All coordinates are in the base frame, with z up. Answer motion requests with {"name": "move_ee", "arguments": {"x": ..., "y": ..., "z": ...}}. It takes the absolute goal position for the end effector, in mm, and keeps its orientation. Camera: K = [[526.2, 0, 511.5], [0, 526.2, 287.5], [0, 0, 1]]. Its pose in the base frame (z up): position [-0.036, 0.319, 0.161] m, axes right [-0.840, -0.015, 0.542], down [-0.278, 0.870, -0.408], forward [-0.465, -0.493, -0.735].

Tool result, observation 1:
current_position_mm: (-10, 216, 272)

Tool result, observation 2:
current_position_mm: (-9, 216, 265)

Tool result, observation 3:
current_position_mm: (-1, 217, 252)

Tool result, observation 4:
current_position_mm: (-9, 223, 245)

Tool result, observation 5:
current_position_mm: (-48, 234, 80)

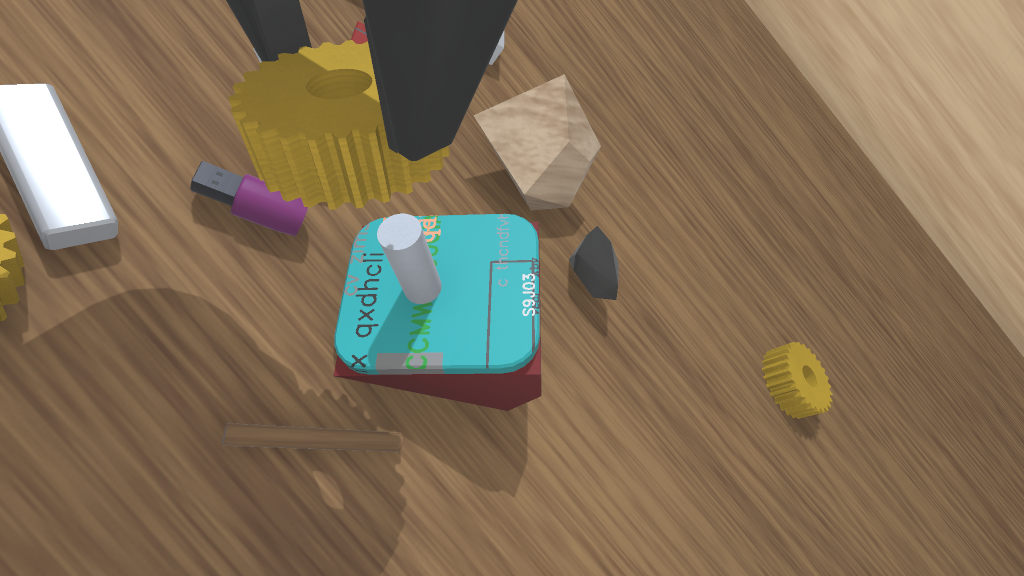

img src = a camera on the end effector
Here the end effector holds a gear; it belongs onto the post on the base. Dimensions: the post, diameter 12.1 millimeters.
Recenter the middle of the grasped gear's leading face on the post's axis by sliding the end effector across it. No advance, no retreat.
{"name": "move_ee", "arguments": {"x": -49, "y": 232, "z": 81}}
